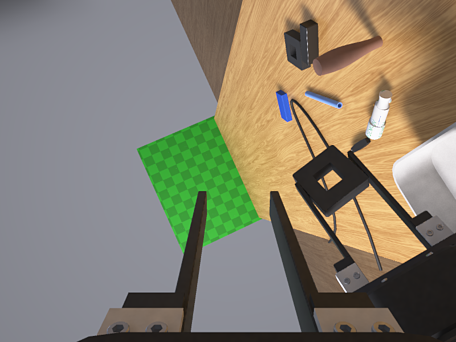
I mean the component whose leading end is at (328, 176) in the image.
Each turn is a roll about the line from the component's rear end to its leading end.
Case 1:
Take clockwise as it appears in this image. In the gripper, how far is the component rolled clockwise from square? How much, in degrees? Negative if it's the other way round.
-6

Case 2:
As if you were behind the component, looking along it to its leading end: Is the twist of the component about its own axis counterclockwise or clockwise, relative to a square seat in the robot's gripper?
clockwise

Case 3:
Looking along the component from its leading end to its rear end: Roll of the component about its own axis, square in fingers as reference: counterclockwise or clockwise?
counterclockwise

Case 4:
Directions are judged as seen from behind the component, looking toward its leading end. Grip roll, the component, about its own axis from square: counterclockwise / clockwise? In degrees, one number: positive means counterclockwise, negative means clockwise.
-6
